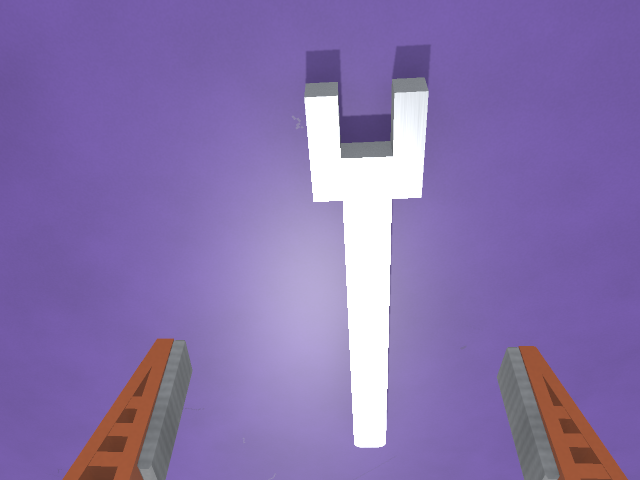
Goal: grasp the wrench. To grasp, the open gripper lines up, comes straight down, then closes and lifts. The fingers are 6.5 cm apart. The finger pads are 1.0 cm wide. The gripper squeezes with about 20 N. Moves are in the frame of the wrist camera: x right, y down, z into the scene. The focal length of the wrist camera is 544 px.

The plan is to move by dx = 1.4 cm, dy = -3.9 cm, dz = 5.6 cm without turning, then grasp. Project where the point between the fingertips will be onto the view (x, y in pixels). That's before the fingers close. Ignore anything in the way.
(382, 193)

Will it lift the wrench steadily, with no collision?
No

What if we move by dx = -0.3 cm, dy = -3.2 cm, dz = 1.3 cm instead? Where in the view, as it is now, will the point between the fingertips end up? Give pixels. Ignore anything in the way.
(328, 206)

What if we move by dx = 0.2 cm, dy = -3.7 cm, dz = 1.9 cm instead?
(349, 189)

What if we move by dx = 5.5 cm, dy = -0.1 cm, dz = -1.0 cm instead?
(636, 364)

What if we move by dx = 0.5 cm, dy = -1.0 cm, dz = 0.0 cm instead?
(366, 310)

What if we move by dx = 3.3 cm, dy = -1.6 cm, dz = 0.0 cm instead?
(504, 279)

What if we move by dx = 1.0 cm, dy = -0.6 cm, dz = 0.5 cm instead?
(390, 325)
